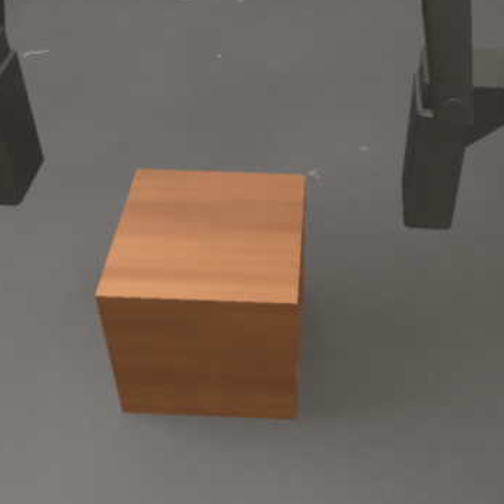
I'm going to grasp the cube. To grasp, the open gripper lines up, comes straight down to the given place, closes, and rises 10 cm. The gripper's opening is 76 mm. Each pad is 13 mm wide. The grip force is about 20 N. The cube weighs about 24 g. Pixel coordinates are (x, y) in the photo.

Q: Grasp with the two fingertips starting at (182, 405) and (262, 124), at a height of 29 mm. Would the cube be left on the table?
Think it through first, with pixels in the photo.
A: Way in: clear.
The fingers overlap it by 5 mm from their tips.
Width at the pads: 34 mm
Once gripped, the pads press on it head-on.
Weight: about 24 g
Center of mass: (215, 292), 3 mm horizontally from the middle of where it's gripped
The pads can hold that.
Answer: No
